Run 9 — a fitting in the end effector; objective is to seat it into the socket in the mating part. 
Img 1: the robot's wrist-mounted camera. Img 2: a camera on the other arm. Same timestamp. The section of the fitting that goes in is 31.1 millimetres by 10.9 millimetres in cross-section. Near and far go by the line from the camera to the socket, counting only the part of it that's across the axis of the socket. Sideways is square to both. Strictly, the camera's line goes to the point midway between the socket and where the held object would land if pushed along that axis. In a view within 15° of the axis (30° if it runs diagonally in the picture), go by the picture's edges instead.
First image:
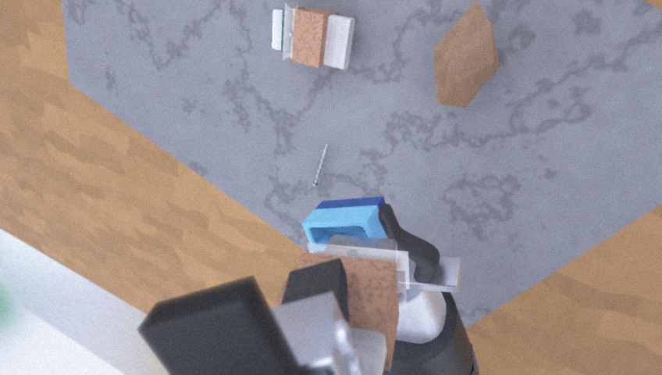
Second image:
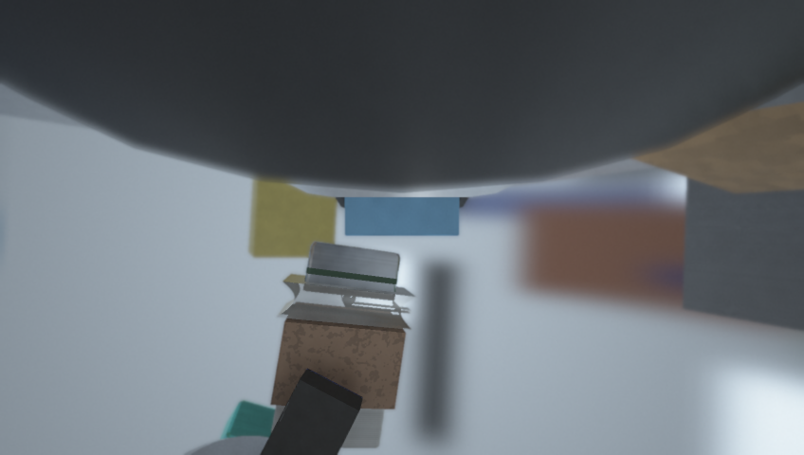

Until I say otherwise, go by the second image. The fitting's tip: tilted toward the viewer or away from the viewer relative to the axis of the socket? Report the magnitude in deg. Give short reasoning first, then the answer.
Tip at (356, 247)
30 mm back along its center line: (343, 332)
If it were straight, that would be at (356, 332)
The difference has a component of 0.8 px toward the viewer
At about 0.94 px/mm, that's 0.8 / 0.94 = 0.9 mm
Its rear end leans asin(0.9 / 30) = 2° that way, so its tip points away from the viewer
Answer: 2° away
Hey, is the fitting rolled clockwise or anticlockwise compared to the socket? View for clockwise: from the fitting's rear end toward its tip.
Clockwise
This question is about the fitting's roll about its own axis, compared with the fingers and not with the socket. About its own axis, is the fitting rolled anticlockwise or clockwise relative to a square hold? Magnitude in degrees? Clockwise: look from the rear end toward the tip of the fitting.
12° clockwise
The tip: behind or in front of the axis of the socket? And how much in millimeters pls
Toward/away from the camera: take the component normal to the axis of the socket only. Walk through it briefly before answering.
The second image: tip at (356, 247), socket at (401, 235)
The first image: tip at (364, 245), socket at (337, 237)
Let g be the gap along the axis, d the offset away from the second image's camera, and s the offset to the right in the second image
s ≈ -16.1 mm
In the second image it looks 4.1 mm out along the axis: 1.0 g - 0.01 d = 4.1
In the first image it looks 12.1 mm across the axis (right is positive): -0.68 d - 0.73 s = 12.1
Solving: g = 4.1 mm, d = -0.5 mm
Answer: 0.5 mm in front
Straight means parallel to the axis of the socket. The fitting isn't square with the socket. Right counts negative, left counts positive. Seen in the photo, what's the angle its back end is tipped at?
9°
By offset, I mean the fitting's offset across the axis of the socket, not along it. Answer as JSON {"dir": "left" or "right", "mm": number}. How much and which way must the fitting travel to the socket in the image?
{"dir": "right", "mm": 16.1}
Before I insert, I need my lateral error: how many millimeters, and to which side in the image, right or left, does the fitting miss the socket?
16.1 mm, left
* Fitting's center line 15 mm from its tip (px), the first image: (356, 267)
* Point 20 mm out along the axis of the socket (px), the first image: (318, 263)
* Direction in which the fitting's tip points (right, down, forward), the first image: [0.30, -0.48, 0.82]
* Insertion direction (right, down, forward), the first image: [0.44, -0.47, 0.76]
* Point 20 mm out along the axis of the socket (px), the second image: (401, 291)
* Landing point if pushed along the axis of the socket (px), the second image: (356, 235)
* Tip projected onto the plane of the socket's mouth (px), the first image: (367, 240)
